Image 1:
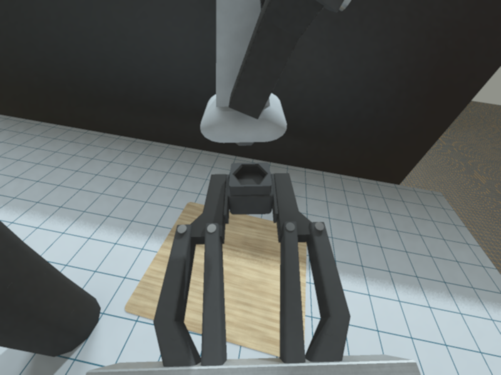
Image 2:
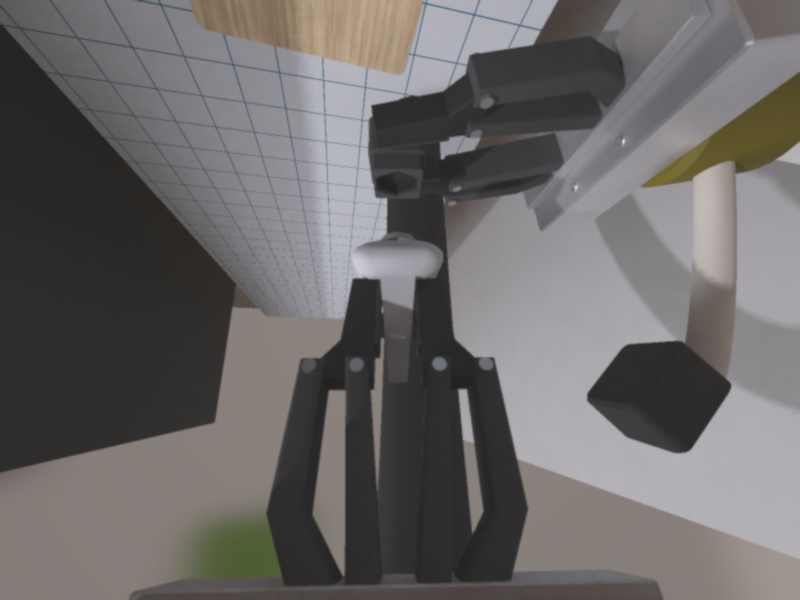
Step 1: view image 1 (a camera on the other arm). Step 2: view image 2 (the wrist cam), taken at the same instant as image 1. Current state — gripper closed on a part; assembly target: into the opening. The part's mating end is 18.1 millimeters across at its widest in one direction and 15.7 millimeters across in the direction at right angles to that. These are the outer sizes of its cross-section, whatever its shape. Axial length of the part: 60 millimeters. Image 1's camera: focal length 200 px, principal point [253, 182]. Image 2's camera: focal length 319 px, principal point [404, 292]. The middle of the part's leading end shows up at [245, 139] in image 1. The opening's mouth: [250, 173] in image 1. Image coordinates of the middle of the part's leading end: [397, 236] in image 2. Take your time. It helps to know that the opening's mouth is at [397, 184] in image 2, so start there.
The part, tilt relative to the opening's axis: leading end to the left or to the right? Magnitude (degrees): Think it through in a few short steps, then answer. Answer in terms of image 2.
Leading end at [397, 236]
50 mm back along its center line: [398, 355]
If it were straight, that would be at [398, 355]
The difference has a component of 0.0 px to the right
At about 2.52 px/mm, that's 0.0 / 2.52 = 0.0 mm
Its rear end leans asin(0.0 / 50) = 0° that way
So: 0°

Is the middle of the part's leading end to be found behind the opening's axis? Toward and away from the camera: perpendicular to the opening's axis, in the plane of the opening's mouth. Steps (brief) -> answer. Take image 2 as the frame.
Image 2: leading end at [397, 236], opening at [397, 184]
Image 1: leading end at [245, 139], opening at [250, 173]
Let g be the gap along the axis, d the offset away from image 2's camera, and s the offset to the right in image 2
s ≈ 0.2 mm
In image 2 it looks 21.0 mm out along the axis: 0.86 g + 0.51 d = 21.0
In image 1 it looks -2.3 mm across the axis (right is positive): -1.0 d = -2.3
Solving: g = 23.1 mm, d = 2.3 mm
So: Yes
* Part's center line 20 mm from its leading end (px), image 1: [243, 99]
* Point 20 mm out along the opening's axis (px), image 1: [249, 144]
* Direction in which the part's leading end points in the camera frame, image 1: [0.01, 0.72, 0.69]
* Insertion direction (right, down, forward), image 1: [0.00, 0.72, 0.69]
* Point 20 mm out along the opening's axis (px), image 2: [397, 227]
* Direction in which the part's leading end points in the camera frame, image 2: [-0.01, -0.98, 0.20]
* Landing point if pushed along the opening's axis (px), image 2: [397, 187]
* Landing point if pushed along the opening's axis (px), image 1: [246, 174]
